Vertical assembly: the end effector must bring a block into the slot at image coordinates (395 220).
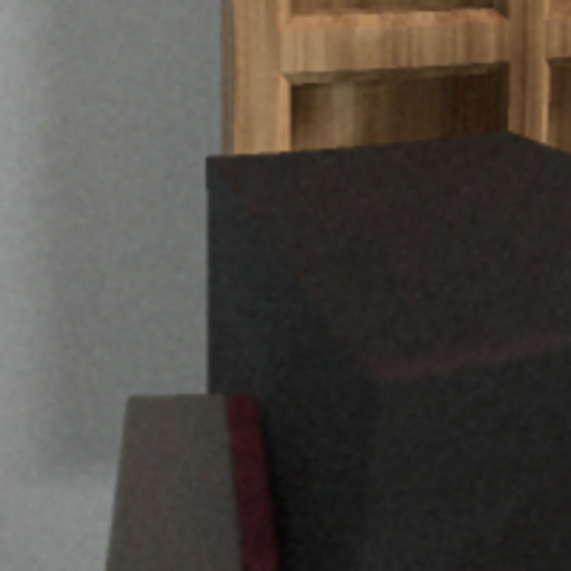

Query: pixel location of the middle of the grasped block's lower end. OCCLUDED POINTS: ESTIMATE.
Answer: (357, 342)

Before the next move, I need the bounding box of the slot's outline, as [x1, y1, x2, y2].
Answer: [286, 74, 497, 357]

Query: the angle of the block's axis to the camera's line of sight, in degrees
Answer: 31

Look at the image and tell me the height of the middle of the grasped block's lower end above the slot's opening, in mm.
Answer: 44

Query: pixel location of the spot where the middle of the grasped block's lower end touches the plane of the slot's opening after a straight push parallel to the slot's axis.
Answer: (287, 220)

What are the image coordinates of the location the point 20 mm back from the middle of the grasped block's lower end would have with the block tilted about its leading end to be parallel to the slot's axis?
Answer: (413, 438)

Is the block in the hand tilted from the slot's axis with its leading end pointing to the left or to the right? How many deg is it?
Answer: 5 deg left

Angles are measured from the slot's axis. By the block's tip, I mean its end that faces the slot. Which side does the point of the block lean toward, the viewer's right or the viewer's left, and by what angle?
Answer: The viewer's left, 5°

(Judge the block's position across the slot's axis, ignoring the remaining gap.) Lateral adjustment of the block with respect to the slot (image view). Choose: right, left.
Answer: Right

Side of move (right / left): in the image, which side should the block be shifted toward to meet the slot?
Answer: Right

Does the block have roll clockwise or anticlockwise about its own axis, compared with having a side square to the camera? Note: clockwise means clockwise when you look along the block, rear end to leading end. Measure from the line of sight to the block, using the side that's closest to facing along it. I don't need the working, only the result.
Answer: clockwise
